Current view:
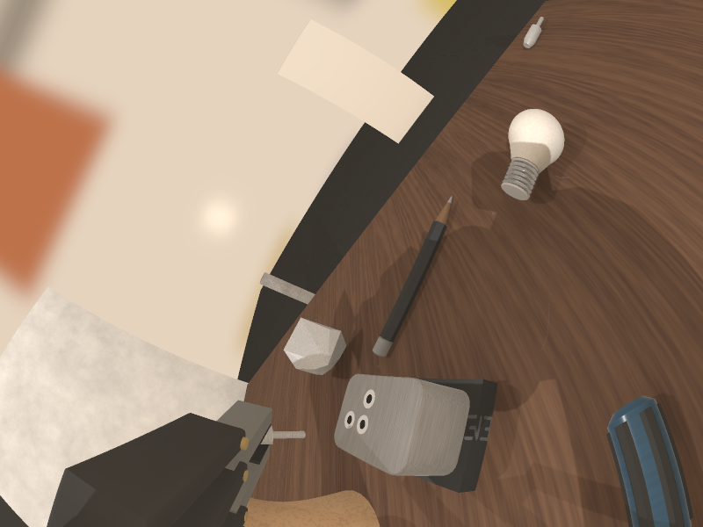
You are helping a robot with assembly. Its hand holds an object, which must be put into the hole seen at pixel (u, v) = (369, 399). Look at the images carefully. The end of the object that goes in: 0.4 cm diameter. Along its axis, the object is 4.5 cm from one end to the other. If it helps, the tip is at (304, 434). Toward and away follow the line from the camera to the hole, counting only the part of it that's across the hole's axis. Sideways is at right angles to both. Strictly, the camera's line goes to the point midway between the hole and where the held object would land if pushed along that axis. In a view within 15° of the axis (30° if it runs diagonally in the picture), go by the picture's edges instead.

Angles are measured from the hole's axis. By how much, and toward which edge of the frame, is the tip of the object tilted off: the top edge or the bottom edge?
15° toward the top edge
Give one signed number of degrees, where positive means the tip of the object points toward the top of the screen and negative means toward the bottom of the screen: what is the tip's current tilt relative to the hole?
15
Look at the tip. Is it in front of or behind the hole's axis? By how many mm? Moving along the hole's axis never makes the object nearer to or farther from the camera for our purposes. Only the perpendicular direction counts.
behind, 32 mm
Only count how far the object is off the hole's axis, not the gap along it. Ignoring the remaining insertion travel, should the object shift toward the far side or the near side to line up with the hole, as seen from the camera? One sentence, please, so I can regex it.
It should shift toward the near side.
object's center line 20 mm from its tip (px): (267, 434)
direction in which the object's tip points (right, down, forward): [0.91, 0.15, 0.39]
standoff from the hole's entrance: 14 mm
